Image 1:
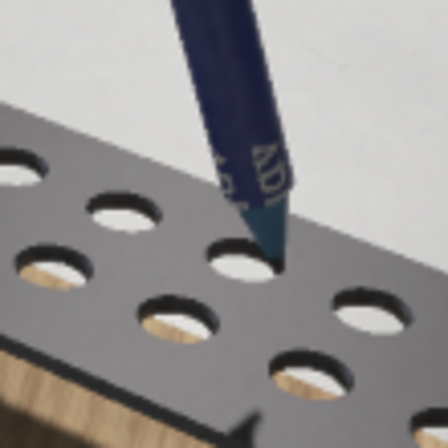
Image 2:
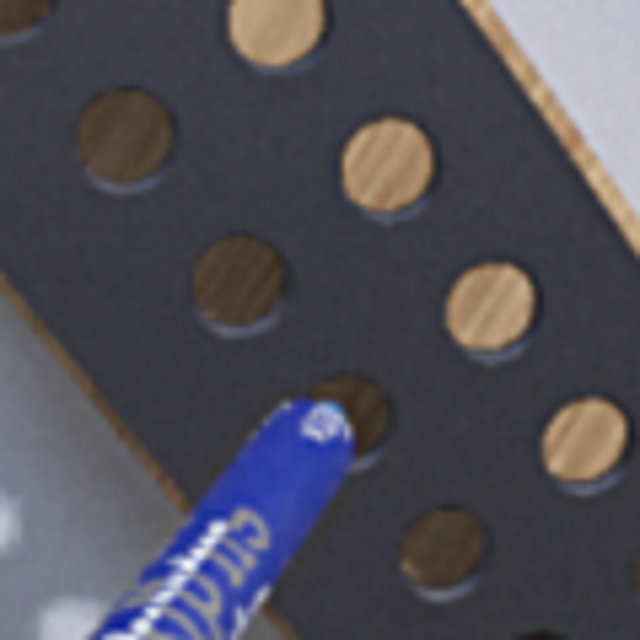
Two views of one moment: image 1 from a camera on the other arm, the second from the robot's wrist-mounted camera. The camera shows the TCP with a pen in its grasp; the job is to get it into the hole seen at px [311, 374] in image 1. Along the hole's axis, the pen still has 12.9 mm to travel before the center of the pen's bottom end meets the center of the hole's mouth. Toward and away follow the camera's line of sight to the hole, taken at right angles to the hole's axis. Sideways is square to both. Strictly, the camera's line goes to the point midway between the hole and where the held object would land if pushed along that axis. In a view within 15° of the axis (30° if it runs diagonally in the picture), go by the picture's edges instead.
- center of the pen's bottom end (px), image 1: [280, 272]
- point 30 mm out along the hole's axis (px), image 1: [358, 183]
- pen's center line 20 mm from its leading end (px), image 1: [250, 152]
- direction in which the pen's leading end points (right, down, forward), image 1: [0.30, 0.72, 0.63]
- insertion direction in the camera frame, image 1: [-0.08, 0.80, 0.60]
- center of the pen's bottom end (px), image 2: [336, 406]
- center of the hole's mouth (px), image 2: [347, 423]
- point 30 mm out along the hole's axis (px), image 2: [404, 528]
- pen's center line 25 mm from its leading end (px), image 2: [282, 479]
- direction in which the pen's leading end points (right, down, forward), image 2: [0.44, -0.21, 0.87]
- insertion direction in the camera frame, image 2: [0.06, -0.27, 0.96]
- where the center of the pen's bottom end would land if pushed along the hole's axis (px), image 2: [314, 367]
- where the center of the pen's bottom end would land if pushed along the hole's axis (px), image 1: [263, 350]
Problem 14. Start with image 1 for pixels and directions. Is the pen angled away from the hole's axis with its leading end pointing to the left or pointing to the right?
right
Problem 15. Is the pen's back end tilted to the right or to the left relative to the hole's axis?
left
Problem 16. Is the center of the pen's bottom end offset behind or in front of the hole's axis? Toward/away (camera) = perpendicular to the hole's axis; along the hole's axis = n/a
behind
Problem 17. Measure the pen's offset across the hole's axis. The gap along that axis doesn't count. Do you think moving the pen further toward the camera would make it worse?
No
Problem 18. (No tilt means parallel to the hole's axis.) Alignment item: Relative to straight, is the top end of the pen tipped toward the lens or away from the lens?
The top end is tipped 11° toward the lens.
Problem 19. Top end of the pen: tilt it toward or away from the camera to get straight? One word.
away
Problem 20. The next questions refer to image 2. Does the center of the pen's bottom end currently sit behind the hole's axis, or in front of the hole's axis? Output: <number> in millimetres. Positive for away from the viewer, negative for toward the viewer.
-8
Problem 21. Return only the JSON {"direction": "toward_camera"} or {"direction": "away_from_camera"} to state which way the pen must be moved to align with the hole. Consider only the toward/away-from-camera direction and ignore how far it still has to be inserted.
{"direction": "away_from_camera"}
